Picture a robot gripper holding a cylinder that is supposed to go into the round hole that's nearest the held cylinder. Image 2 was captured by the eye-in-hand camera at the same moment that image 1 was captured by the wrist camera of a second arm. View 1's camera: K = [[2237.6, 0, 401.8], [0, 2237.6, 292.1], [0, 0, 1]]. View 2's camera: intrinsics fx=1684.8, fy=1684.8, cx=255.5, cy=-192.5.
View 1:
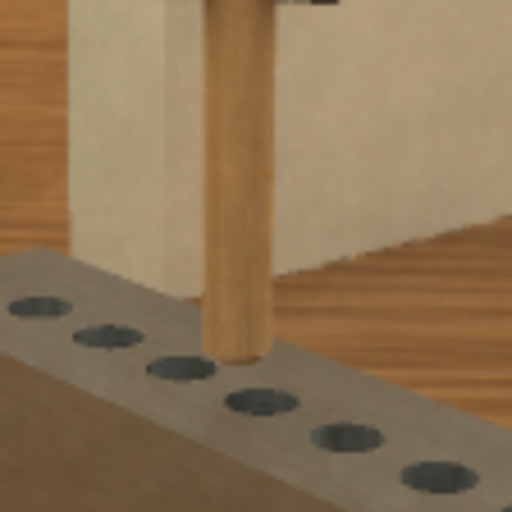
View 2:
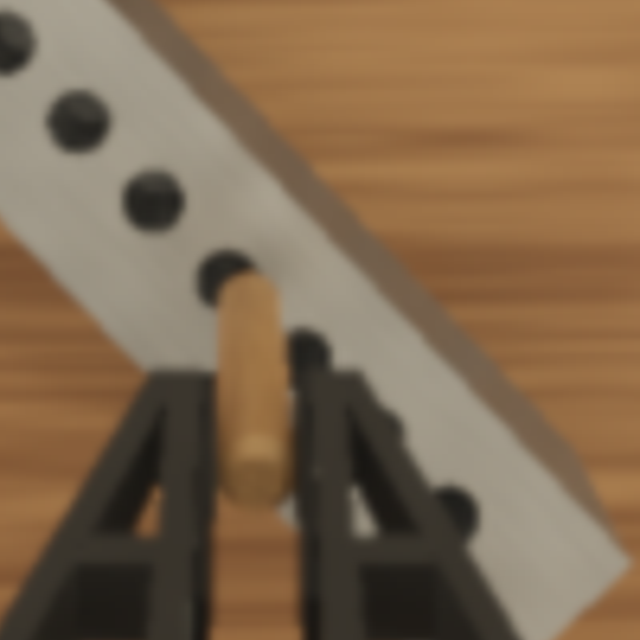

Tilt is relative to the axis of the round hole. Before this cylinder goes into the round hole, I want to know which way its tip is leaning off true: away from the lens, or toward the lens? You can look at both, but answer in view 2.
Toward the lens
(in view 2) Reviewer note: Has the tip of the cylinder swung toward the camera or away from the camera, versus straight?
The tip has swung 2° toward the camera.
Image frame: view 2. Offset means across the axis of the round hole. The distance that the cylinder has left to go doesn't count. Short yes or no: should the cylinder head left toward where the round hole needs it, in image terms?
Yes
